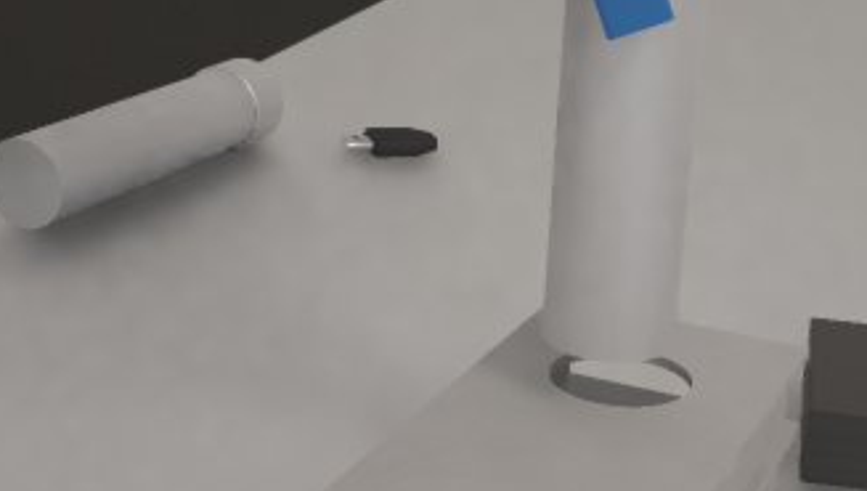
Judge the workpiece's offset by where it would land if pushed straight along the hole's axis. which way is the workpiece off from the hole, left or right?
left

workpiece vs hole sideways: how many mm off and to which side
2 mm, left

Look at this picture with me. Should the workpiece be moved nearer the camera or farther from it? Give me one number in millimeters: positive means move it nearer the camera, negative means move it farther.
-5 mm

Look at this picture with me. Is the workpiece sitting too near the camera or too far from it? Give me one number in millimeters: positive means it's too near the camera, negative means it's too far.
+5 mm
